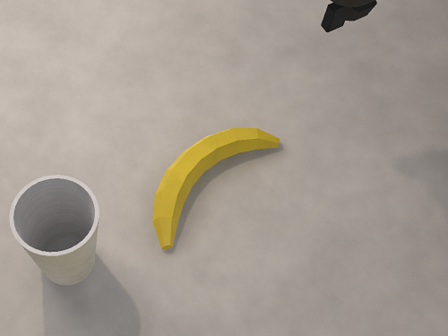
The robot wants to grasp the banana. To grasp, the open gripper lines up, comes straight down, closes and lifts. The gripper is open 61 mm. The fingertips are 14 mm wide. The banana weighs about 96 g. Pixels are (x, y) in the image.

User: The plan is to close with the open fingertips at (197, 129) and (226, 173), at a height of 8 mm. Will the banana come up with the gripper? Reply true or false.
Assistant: true
